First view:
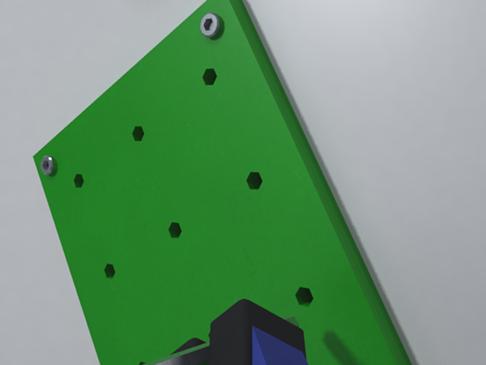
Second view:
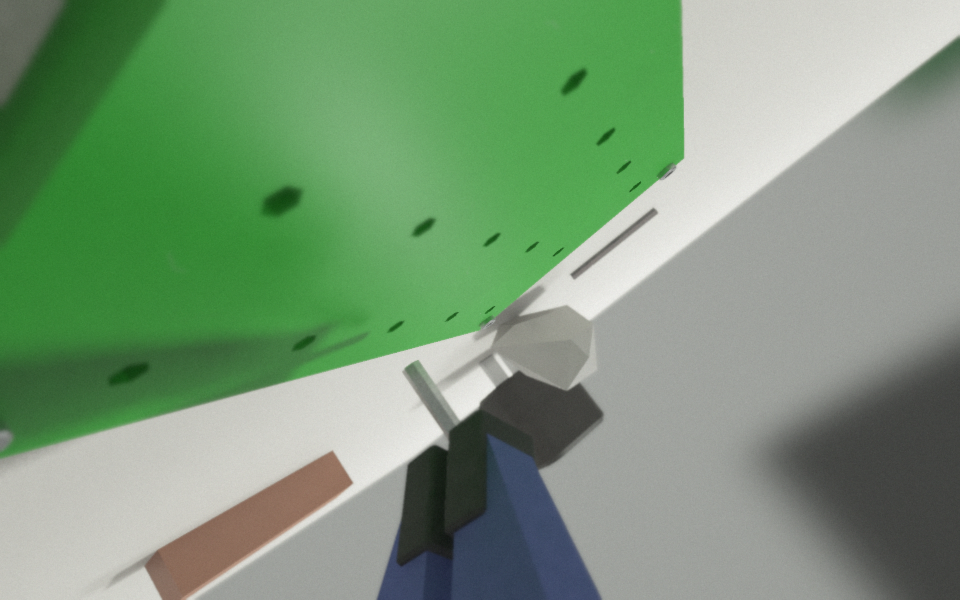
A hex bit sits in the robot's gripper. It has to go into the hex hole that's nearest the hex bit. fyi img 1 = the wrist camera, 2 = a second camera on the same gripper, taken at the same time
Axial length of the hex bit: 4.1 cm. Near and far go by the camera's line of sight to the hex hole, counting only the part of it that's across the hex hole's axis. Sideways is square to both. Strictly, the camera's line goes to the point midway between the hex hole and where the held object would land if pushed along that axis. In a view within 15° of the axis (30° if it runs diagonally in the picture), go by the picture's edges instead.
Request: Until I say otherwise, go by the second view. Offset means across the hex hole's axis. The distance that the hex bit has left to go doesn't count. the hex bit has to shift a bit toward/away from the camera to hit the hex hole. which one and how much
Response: away, 3 mm
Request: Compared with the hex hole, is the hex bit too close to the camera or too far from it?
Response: Too close
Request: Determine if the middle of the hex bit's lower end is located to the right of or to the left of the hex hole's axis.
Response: Left
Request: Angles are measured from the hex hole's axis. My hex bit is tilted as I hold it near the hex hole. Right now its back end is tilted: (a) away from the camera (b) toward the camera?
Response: a
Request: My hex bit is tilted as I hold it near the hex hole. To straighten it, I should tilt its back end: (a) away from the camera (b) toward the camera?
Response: b
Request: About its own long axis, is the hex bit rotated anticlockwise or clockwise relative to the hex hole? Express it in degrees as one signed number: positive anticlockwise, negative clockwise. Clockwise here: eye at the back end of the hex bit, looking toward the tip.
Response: 10
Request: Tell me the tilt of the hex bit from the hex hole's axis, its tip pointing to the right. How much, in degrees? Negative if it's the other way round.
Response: 1
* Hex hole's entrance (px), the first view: (304, 296)
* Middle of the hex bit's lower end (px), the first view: (291, 324)
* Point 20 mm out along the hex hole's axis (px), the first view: (237, 320)
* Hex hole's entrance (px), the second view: (395, 326)
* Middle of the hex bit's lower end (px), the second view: (409, 365)
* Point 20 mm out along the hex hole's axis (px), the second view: (464, 424)
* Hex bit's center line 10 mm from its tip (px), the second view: (445, 417)
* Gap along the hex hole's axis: 0.7 cm
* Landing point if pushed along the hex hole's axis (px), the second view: (384, 329)
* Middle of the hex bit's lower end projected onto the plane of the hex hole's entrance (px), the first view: (312, 315)
